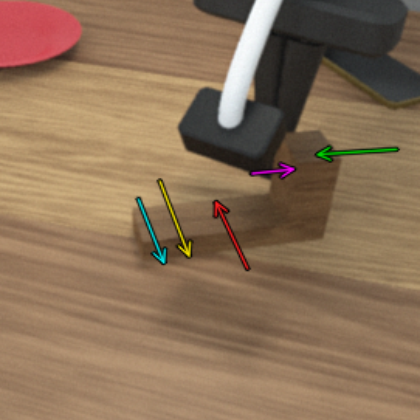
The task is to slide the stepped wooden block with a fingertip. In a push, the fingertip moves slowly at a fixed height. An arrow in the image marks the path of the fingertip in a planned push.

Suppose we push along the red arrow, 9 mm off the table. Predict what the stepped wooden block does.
It slides, and turns clockwise by about 45° (seen from above).
